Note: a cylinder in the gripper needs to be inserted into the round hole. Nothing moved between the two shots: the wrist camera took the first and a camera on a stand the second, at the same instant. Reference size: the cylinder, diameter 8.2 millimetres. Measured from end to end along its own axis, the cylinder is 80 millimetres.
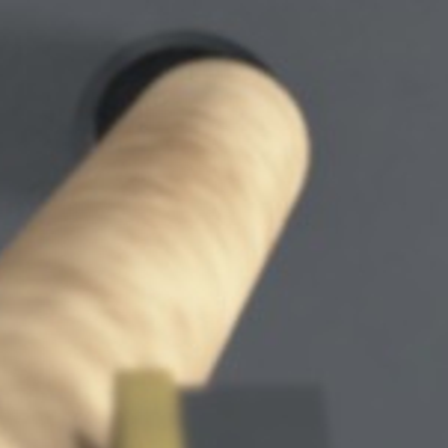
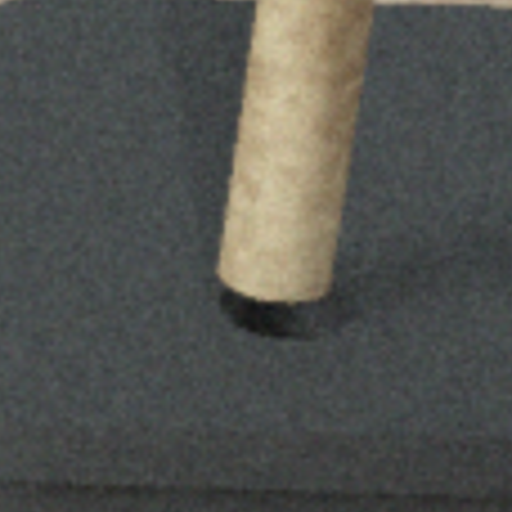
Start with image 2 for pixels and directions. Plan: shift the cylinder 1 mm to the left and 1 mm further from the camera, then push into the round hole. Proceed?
Not yet. That move goes the wrong way. Swing the cylinder's rear end 5° to the left and 4° nearer to the camera, pivoting on its tip. Shift the cylinder 1 mm to the right and 1 mm further from the camera. Then push it straight in.
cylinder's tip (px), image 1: [215, 152]
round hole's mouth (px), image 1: [182, 141]
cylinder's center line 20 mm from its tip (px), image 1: [153, 243]
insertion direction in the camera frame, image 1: [0.10, -0.28, 0.95]
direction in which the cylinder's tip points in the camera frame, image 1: [0.22, -0.28, 0.94]
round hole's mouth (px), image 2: [288, 305]
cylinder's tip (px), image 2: [274, 277]
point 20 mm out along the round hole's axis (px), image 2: [300, 60]
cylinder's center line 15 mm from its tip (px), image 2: [303, 88]
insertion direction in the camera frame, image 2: [-0.04, 0.87, 0.49]
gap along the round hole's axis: 3 mm
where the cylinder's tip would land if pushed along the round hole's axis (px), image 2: [272, 310]
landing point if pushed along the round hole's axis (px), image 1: [215, 140]

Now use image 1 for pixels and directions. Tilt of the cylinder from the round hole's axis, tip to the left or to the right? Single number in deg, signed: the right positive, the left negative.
7

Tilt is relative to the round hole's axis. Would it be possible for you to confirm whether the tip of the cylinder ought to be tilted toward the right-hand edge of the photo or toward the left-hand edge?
It ought to be tilted toward the left-hand edge.
